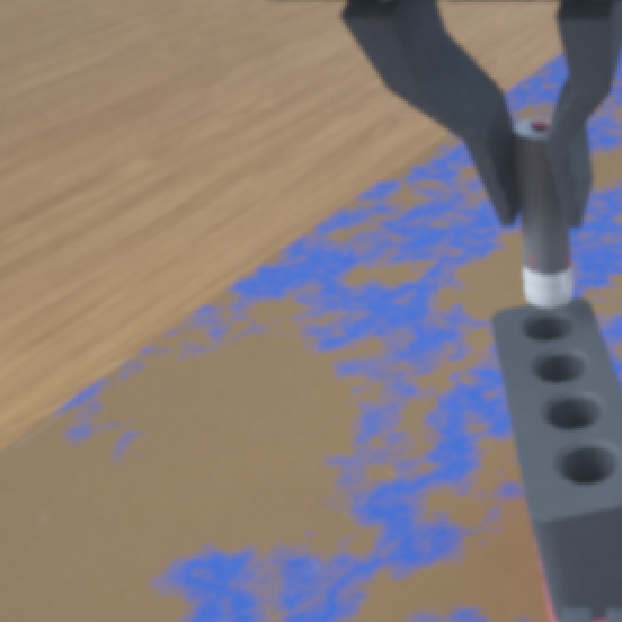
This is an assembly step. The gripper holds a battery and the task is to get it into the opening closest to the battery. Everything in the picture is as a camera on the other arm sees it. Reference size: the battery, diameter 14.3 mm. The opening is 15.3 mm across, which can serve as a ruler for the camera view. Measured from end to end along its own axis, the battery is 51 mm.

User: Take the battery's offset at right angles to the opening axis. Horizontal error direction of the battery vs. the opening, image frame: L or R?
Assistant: R
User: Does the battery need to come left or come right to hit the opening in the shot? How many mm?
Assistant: Left, 2 mm
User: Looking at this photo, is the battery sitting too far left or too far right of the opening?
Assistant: It's sitting too far right.
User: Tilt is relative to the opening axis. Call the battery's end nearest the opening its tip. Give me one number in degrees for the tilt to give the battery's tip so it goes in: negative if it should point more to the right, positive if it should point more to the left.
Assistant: -6°
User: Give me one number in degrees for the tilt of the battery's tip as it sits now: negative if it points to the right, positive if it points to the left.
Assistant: +6°
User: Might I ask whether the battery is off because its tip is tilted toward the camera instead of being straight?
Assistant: No
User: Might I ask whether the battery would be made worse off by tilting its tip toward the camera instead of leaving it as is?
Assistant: No
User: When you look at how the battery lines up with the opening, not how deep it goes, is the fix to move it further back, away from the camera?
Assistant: No
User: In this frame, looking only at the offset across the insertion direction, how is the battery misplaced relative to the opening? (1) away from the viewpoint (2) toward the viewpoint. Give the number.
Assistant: 1
